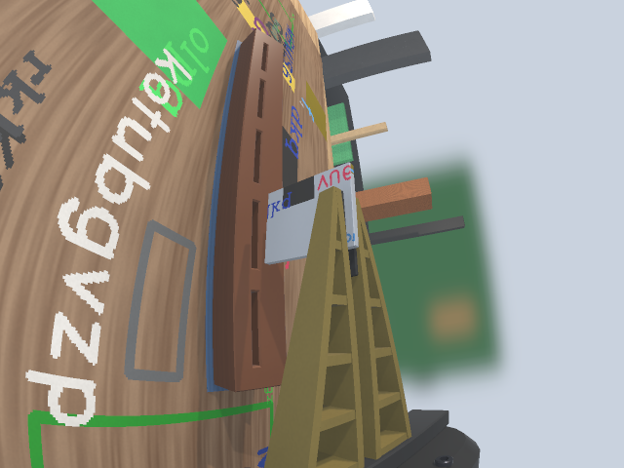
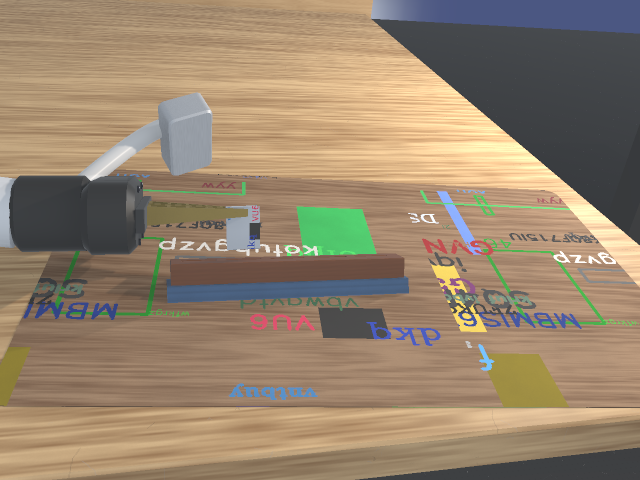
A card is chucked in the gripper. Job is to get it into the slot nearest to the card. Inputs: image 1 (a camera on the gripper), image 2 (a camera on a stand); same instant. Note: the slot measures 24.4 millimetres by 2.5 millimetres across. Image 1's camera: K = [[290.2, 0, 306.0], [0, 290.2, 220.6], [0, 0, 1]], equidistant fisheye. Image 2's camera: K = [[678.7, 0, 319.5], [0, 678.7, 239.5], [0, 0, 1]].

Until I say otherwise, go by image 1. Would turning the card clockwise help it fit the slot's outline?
No.
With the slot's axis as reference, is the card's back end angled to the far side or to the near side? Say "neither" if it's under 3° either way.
Far side
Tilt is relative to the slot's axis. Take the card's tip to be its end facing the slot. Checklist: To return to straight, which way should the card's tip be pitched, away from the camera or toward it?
The tip should be pitched 5° away from the camera.
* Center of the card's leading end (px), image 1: (268, 228)
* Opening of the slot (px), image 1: (255, 233)
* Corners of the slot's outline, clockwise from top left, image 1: (253, 200), (259, 202), (258, 268), (252, 267)
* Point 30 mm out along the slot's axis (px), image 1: (318, 205)
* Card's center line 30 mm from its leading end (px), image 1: (347, 204)
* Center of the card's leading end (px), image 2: (243, 249)
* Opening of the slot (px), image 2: (243, 259)
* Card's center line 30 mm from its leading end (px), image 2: (242, 208)
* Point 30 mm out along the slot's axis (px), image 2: (243, 218)
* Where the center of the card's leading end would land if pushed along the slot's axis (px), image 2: (243, 259)
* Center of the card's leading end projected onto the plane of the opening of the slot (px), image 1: (255, 233)
